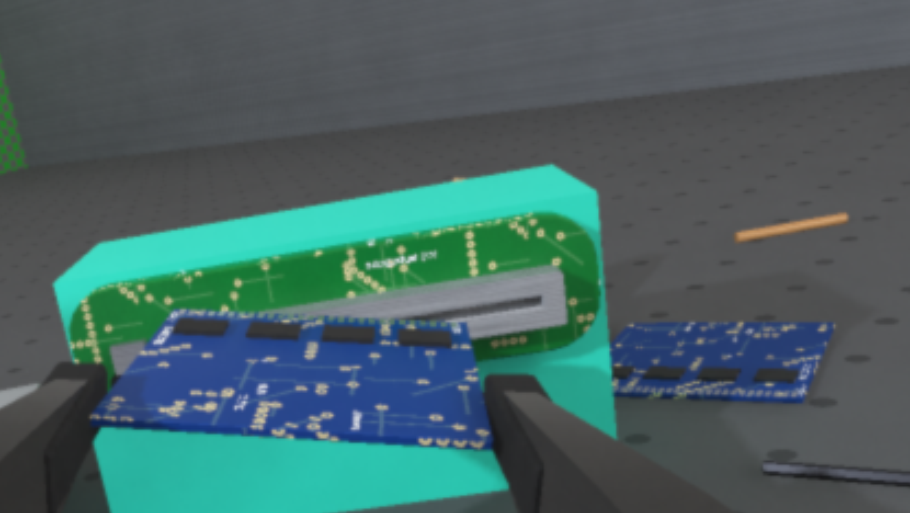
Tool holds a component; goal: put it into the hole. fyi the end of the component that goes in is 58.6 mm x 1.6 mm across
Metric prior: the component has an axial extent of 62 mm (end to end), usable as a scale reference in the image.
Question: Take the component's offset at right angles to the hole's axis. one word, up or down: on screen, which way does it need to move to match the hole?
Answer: down
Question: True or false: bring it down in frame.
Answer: True
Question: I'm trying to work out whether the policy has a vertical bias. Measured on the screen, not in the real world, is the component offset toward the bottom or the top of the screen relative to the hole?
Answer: Top
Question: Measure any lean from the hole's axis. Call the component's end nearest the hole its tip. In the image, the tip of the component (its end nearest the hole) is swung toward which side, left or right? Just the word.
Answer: right
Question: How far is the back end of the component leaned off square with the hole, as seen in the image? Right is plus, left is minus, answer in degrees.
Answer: -3°
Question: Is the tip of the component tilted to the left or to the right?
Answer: The tip is tilted to the right.
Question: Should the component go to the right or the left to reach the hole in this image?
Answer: The right
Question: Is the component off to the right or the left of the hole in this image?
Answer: The left
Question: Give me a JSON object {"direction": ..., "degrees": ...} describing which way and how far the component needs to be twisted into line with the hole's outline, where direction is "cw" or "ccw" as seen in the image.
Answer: {"direction": "ccw", "degrees": 11}
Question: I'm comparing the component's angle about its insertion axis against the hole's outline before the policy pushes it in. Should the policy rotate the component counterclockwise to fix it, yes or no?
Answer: Yes.
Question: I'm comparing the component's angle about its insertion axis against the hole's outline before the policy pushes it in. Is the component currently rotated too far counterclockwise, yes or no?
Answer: No.
